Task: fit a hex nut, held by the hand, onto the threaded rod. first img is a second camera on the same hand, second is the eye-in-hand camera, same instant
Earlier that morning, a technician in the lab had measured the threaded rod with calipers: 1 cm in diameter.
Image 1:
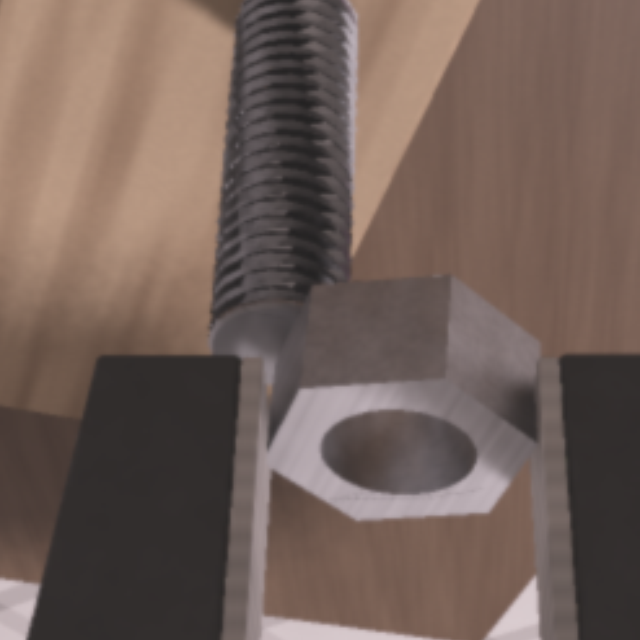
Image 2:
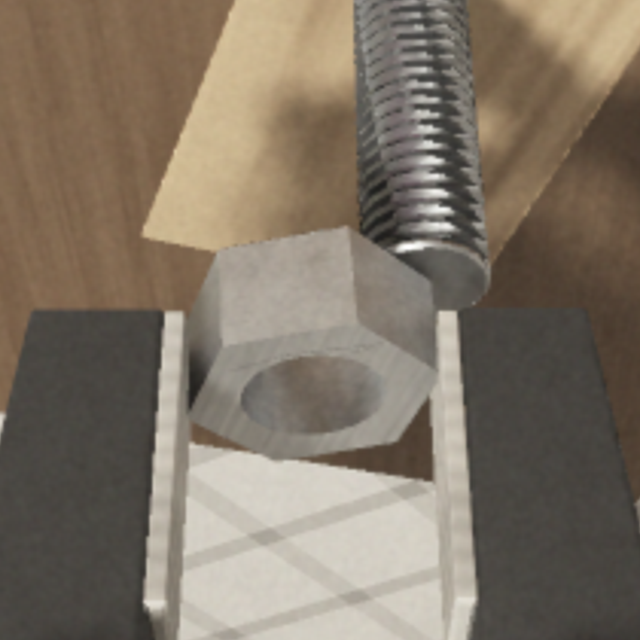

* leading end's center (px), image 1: [406, 348]
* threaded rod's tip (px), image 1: [278, 347]
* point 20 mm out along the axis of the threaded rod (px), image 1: [263, 611]
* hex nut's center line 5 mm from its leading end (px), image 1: [402, 409]
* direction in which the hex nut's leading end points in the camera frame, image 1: [0.03, -0.77, 0.63]
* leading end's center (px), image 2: [306, 299]
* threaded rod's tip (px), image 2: [425, 284]
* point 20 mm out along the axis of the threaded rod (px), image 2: [439, 528]
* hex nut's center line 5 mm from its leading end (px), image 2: [310, 355]
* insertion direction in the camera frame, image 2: [-0.03, -0.78, 0.63]
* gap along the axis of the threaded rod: 1 mm
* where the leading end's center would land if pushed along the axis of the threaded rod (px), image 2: [306, 291]
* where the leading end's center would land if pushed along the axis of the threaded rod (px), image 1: [406, 340]
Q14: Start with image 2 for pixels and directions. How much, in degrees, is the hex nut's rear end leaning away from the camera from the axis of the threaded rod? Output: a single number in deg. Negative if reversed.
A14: 0
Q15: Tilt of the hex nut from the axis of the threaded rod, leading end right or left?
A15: left
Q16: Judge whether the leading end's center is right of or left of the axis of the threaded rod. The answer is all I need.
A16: left
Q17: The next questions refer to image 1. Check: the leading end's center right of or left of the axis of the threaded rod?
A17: right
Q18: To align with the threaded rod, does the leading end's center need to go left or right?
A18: left
